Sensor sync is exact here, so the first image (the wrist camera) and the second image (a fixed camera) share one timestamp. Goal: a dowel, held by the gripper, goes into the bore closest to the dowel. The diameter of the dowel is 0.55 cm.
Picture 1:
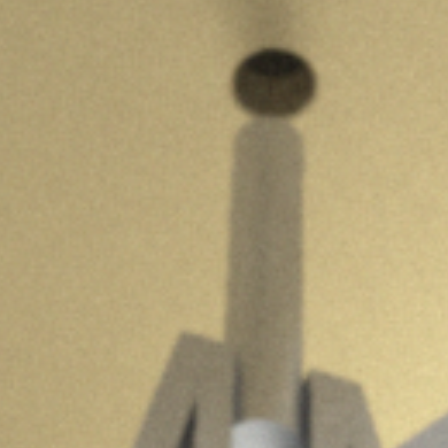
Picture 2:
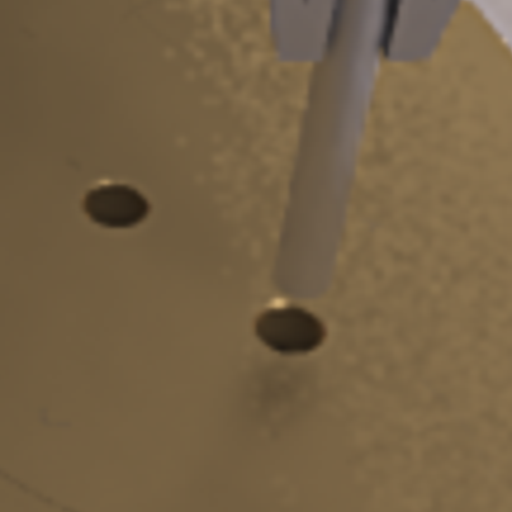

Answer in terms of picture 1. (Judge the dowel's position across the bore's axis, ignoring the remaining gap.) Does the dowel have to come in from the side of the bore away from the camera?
Yes
